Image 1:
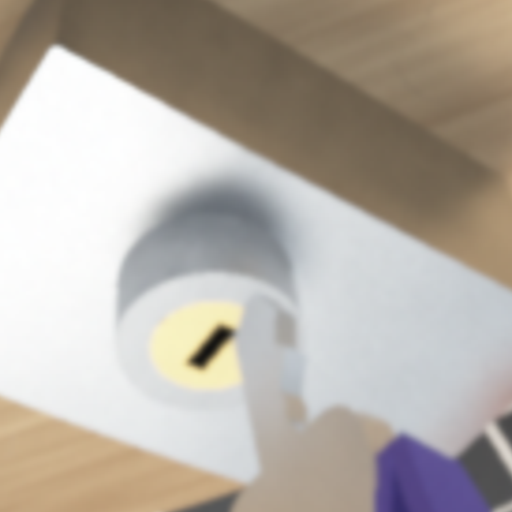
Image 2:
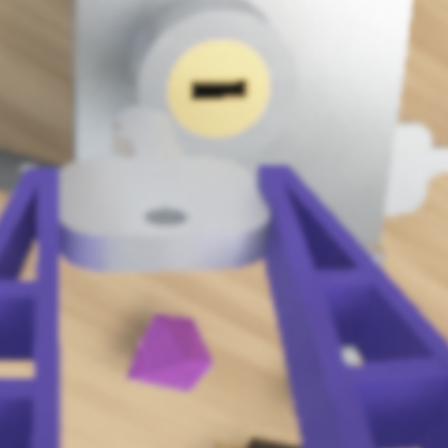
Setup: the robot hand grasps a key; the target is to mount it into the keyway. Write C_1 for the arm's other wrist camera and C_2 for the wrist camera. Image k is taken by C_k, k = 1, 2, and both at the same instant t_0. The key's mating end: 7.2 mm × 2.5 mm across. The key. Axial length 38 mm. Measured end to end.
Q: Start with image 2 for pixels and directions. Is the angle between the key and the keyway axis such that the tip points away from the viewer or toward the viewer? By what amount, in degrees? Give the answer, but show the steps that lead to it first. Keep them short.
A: If it were straight, the key would be seen about 22° from end-on
It's seen about 18° from end-on
Its back end leans 22 - 18 = 4° toward the viewer, so its tip points away from the viewer
So: 4° away
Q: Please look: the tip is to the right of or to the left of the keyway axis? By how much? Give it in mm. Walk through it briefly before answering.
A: Tip at (135, 116), keyway at (219, 89)
Gap along the axis ≈ 4.6 mm
Pushed straight in, it lands at (133, 103)
Its miss has a component of 86.0 px to the left
Scale that way ≈ 7.81 px/mm
Offset = 86.0 / 7.81 = 11.0 mm
So: 11.0 mm left
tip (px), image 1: (259, 302)
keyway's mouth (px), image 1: (210, 347)
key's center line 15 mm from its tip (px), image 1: (287, 418)
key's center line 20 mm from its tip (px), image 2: (150, 175)
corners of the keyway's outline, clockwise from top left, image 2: (190, 79), (248, 79), (247, 99), (189, 100)
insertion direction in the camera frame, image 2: [-0.02, -0.33, 0.94]
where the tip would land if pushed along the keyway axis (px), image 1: (254, 273)
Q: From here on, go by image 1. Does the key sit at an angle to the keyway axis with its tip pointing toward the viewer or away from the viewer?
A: toward
